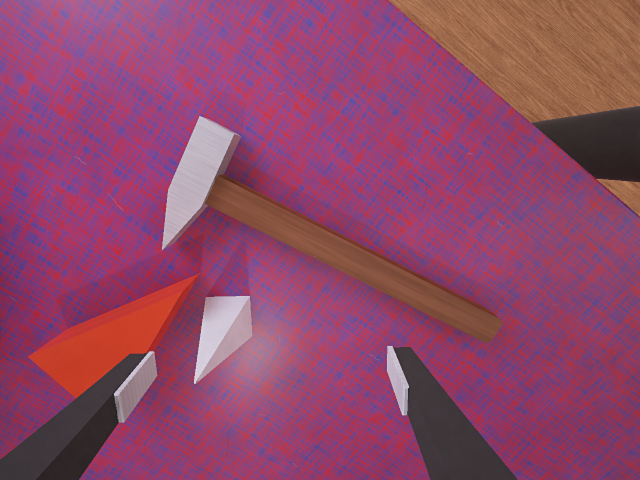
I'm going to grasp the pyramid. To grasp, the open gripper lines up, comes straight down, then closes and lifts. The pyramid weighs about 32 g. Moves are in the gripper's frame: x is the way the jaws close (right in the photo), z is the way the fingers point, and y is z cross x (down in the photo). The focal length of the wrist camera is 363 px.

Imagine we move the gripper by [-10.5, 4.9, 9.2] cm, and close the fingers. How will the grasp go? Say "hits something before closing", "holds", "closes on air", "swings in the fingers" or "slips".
hits something before closing

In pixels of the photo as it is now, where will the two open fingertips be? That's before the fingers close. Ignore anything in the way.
[59, 356] and [191, 353]
